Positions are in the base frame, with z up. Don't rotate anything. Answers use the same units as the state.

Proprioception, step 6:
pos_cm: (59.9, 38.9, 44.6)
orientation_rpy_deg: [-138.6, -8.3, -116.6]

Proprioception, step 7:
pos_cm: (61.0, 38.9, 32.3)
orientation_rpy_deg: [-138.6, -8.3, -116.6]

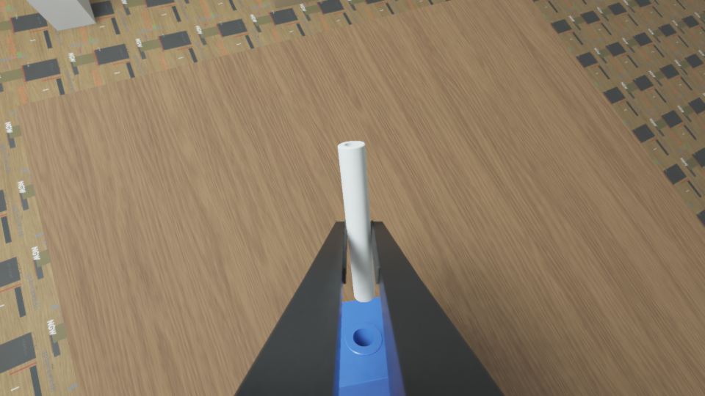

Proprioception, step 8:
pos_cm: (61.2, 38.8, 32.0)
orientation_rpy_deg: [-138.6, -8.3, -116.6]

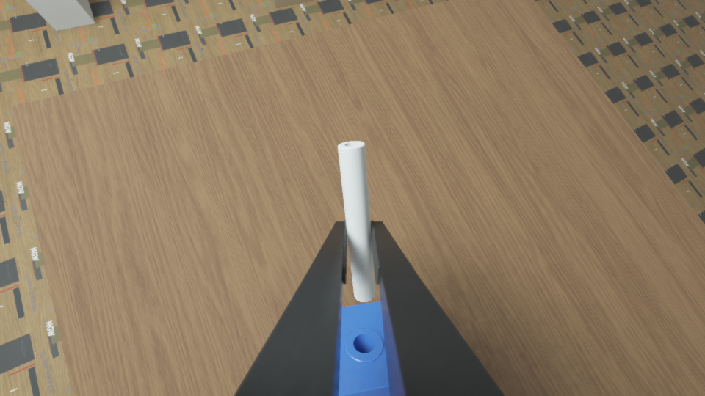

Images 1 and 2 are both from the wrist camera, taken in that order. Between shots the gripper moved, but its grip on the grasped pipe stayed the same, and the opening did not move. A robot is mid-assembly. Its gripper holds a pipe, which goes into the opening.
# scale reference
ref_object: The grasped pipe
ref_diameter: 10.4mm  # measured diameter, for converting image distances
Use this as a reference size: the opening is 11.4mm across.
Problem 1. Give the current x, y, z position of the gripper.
(61.2, 38.8, 32.0)

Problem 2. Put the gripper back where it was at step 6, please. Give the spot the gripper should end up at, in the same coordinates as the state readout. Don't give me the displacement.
(59.9, 38.9, 44.6)

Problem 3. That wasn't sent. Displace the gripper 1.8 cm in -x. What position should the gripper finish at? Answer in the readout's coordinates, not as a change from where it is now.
(59.4, 38.8, 32.0)
